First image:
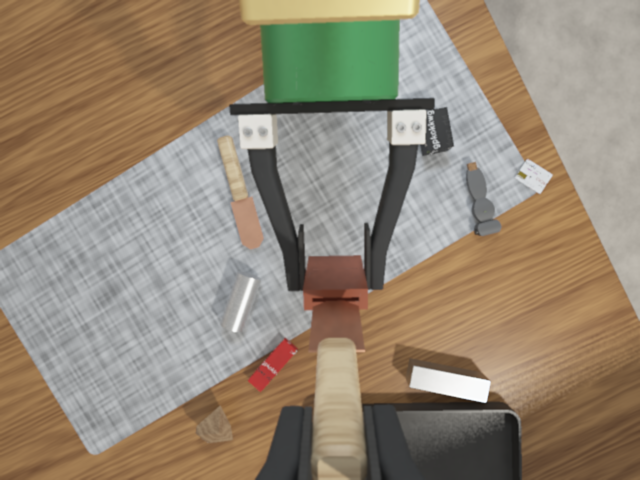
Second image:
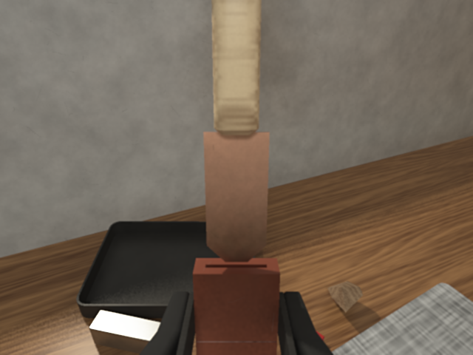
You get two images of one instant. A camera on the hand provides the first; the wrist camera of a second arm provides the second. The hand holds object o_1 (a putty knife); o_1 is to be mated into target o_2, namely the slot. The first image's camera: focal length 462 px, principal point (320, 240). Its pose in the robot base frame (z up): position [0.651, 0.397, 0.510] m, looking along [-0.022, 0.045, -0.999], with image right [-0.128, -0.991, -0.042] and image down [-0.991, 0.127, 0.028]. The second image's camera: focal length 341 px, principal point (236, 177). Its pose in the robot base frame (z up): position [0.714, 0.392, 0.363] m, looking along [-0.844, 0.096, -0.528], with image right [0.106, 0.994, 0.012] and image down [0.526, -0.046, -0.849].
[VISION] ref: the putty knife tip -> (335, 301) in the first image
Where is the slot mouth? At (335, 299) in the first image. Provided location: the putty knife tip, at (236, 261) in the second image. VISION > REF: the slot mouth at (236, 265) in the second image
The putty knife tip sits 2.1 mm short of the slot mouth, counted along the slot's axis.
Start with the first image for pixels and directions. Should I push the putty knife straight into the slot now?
Yes. It's lined up and straight, so push it straight in.
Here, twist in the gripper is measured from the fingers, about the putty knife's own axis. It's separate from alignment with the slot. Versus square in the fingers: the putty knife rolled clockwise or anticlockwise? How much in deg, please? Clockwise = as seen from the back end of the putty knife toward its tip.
0.0 degrees
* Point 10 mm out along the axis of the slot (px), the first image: (335, 307)
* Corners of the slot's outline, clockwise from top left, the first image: (312, 298), (359, 297), (359, 301), (312, 302)
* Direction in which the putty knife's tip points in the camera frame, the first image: [0.02, -0.27, 0.96]
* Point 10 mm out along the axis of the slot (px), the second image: (236, 245)
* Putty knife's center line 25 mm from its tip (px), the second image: (236, 207)
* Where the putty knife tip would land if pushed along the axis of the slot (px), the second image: (236, 265)
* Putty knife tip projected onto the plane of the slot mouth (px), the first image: (335, 299)
